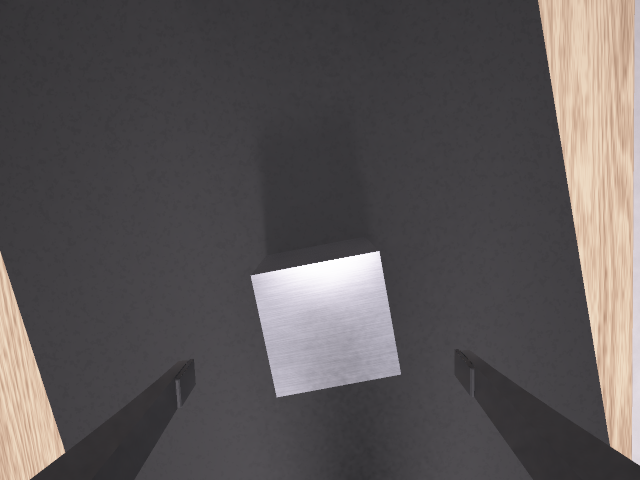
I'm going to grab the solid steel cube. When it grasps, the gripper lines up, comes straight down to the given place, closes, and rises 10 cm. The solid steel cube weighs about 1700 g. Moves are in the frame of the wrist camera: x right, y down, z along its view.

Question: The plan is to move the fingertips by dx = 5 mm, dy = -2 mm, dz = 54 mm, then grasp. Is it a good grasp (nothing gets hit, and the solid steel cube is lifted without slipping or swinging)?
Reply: No

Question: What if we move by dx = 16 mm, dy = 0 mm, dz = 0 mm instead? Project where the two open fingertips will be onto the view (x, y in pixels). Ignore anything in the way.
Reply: [243, 371] and [502, 361]

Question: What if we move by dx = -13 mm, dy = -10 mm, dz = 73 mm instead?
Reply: [211, 308] and [384, 302]

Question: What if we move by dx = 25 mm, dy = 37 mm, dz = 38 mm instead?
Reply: [281, 431] and [486, 423]

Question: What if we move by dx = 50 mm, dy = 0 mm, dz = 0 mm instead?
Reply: [342, 371] and [601, 361]

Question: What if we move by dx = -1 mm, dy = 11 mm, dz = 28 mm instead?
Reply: [211, 377] and [428, 369]

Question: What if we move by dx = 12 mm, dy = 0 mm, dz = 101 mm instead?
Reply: [267, 317] and [419, 311]

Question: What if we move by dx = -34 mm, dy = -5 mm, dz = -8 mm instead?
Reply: [78, 364] and [353, 354]
